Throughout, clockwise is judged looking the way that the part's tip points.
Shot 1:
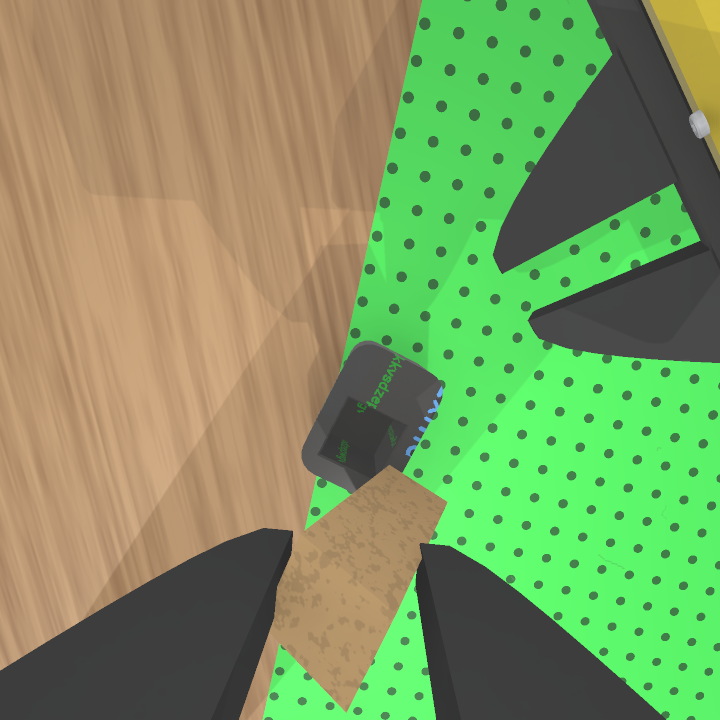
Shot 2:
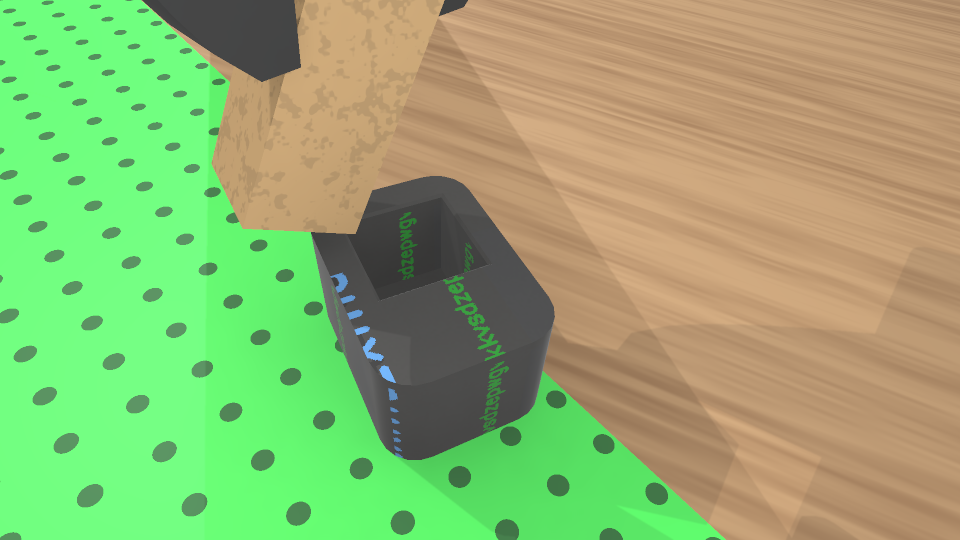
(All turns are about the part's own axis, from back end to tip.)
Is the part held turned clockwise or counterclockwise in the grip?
Clockwise

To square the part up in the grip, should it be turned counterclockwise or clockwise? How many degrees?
Counterclockwise, 20 degrees
